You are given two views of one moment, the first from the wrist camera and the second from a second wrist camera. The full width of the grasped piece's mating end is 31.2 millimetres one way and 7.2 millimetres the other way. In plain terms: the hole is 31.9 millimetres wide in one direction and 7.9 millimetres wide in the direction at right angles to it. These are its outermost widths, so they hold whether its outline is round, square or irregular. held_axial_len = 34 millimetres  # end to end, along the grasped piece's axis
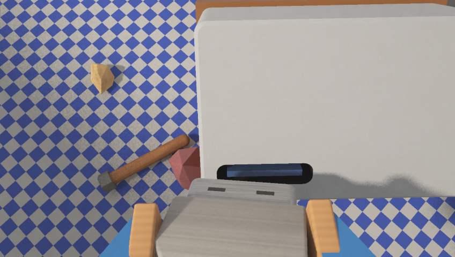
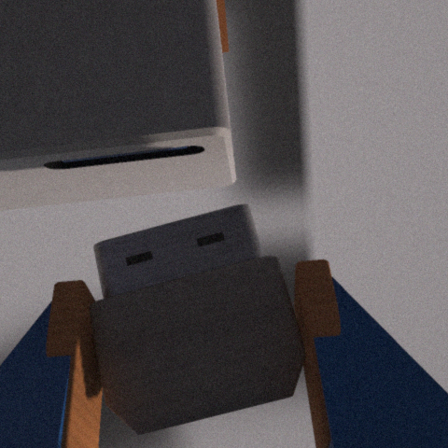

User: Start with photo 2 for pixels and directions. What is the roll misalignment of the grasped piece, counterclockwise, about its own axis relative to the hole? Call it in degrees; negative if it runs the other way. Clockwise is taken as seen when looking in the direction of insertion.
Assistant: 0
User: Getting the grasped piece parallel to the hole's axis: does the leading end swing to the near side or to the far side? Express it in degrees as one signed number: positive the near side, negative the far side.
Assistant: +7
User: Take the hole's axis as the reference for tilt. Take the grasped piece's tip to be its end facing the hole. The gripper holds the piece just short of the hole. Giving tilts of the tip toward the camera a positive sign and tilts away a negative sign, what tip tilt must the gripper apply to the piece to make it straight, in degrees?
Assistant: +7°
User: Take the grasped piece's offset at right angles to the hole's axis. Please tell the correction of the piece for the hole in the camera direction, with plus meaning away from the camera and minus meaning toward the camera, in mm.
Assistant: -1.2 mm
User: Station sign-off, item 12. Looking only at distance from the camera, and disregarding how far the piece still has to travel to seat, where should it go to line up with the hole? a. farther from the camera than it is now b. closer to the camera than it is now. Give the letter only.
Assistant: b
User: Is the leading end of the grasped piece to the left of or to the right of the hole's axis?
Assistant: right
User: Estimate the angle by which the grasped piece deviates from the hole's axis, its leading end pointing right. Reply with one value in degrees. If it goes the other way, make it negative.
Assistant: -8
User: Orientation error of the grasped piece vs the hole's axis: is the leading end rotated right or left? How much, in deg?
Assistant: left, 8°
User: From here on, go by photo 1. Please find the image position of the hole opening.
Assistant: (264, 174)
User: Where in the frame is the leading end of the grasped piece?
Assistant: (242, 190)
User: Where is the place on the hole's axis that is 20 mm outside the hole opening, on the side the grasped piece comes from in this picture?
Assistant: (271, 208)
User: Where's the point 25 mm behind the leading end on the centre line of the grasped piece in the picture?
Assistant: (230, 253)
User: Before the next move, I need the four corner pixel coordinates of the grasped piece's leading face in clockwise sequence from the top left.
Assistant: (190, 176), (297, 184), (295, 204), (192, 196)
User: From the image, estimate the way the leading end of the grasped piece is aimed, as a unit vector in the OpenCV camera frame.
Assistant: [0.15, -0.47, 0.87]
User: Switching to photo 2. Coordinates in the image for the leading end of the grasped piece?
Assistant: (171, 226)
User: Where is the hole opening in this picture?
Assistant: (124, 158)
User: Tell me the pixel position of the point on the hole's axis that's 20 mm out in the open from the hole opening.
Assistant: (131, 260)
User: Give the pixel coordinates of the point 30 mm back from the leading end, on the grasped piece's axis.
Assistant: (209, 386)
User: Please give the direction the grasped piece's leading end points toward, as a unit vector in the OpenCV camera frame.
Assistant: [-0.24, -0.92, 0.31]
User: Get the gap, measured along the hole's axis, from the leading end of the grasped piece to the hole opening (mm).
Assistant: 14.0 mm
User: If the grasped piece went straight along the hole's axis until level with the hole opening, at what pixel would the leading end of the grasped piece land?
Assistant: (165, 156)
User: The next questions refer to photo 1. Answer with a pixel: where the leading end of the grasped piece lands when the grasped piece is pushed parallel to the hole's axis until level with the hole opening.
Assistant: (241, 168)
